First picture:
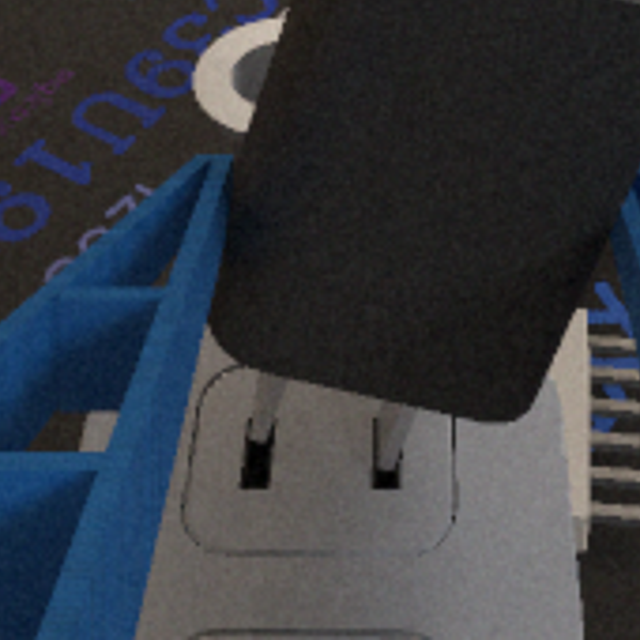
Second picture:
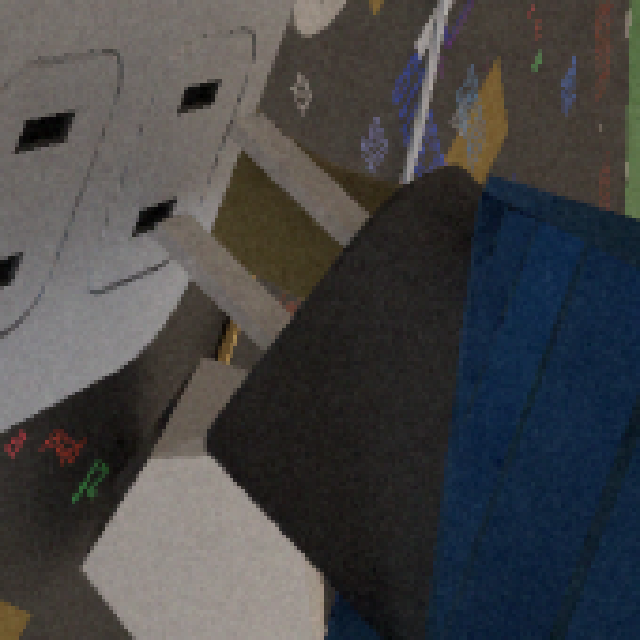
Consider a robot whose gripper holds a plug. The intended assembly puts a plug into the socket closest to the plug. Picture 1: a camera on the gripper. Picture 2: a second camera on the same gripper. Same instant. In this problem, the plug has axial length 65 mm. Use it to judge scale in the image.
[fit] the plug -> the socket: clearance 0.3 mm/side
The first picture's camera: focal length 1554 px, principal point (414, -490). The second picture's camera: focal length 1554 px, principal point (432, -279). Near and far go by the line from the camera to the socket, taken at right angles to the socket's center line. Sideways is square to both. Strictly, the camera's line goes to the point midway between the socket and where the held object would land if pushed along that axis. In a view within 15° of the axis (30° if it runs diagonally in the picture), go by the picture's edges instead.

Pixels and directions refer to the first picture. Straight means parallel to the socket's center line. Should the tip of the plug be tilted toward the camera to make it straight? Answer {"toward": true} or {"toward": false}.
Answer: {"toward": true}
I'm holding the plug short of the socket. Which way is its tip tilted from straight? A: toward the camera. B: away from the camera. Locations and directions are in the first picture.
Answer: B
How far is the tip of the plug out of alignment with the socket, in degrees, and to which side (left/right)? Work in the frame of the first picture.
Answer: 17 degrees, left
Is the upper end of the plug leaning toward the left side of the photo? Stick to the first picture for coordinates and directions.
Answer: No
